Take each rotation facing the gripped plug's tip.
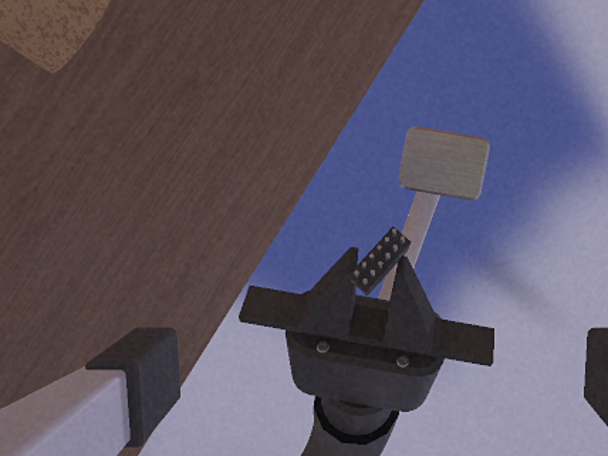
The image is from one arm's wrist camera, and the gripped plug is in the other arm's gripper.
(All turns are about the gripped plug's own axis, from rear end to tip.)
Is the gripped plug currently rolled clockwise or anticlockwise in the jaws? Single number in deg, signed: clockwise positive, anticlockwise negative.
32
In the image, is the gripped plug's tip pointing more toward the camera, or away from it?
Toward
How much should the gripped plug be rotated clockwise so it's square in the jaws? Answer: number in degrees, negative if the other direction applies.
-32
